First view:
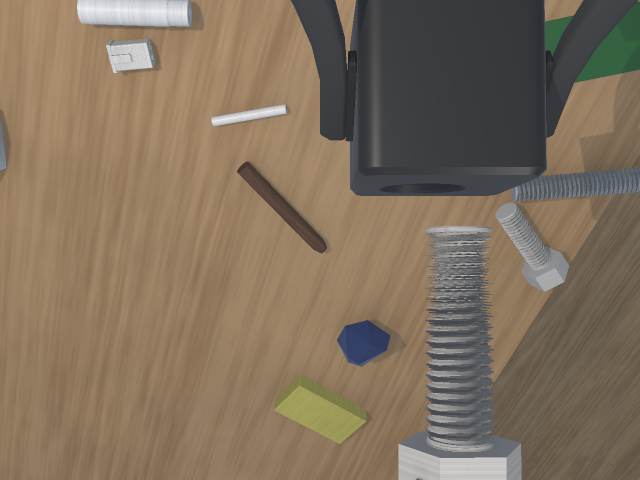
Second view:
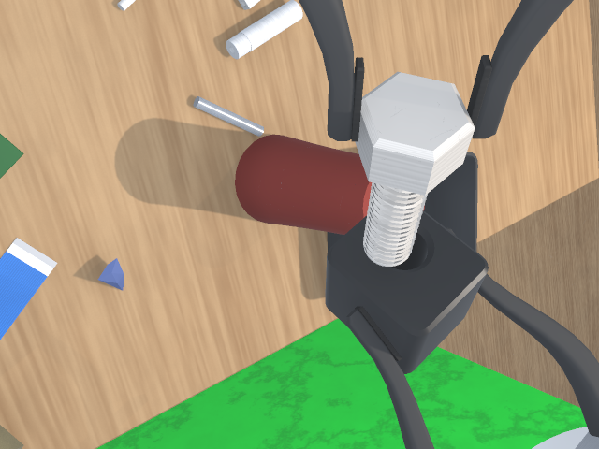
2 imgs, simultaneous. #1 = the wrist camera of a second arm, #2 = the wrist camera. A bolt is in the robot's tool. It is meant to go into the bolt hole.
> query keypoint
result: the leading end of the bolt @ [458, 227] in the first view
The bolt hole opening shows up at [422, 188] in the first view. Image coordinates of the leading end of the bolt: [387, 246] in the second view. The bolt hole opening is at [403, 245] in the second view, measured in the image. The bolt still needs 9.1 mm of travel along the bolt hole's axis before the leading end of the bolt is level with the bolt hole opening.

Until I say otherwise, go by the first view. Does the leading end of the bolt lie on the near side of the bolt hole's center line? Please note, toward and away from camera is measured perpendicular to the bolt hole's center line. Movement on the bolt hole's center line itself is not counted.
No

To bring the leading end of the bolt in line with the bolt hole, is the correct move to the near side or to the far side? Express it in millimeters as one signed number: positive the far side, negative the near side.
-2.4

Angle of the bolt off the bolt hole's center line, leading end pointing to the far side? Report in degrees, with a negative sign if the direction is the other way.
0

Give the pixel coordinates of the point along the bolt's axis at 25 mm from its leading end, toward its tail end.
[459, 334]

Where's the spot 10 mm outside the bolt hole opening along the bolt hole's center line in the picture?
[422, 231]

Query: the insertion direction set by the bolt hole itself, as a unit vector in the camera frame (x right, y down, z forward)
[0.00, -1.00, 0.04]

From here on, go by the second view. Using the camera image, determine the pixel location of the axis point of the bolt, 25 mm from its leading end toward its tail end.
[396, 204]

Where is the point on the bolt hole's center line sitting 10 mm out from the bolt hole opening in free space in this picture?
[407, 230]

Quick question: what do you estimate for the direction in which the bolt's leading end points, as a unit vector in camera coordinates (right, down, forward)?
[0.01, 0.52, 0.85]

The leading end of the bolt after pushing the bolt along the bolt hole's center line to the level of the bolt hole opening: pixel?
[384, 259]

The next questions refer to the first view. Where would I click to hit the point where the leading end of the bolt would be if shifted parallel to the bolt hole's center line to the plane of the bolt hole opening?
[458, 189]

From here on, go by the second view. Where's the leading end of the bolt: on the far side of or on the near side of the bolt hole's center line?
Near side

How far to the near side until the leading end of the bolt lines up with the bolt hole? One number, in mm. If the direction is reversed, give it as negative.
-7.0
